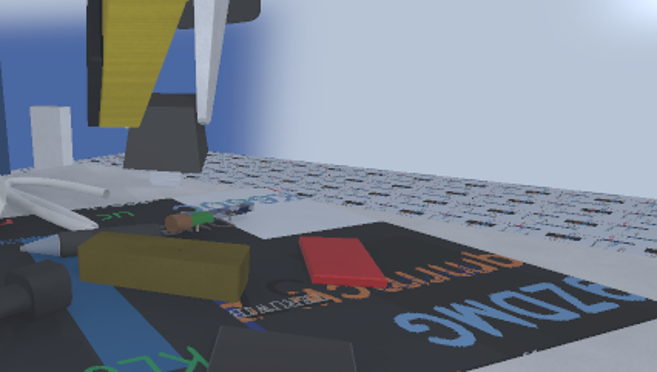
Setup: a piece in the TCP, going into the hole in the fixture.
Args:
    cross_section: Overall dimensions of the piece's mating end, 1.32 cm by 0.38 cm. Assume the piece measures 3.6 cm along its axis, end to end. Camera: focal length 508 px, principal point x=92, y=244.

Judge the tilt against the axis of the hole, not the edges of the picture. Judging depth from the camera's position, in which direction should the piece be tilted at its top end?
Away from the camera's position

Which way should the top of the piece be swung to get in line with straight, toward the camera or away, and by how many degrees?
Away from the camera, 15°
